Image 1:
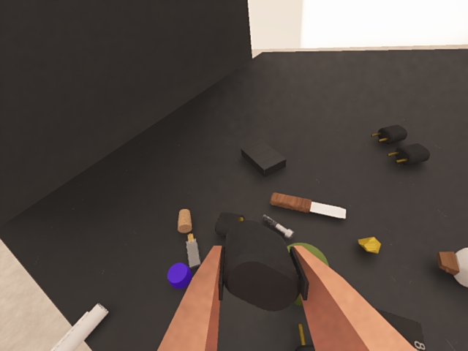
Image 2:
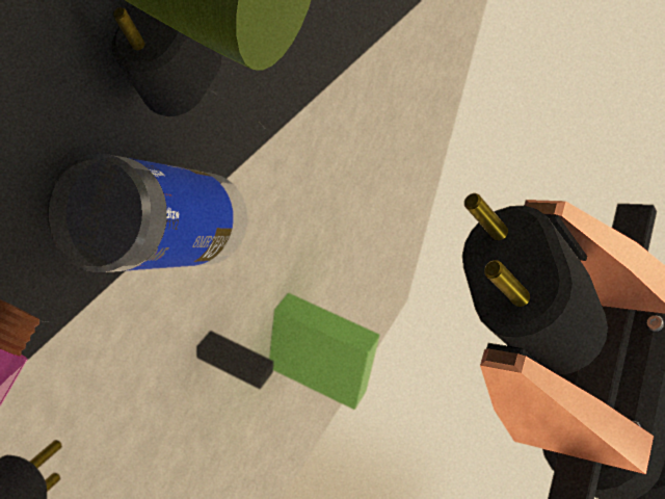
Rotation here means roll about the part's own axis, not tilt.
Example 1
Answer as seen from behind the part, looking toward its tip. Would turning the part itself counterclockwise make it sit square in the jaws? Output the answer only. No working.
Yes
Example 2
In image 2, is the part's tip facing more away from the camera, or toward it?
Toward
